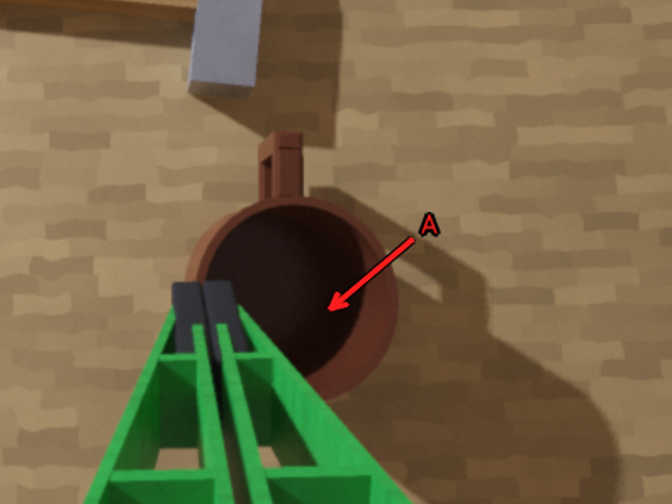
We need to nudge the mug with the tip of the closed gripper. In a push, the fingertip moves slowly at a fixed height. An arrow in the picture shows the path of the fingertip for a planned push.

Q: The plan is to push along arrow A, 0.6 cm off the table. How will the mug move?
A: It slides, and turns clockwise by about 30° (seen from above).
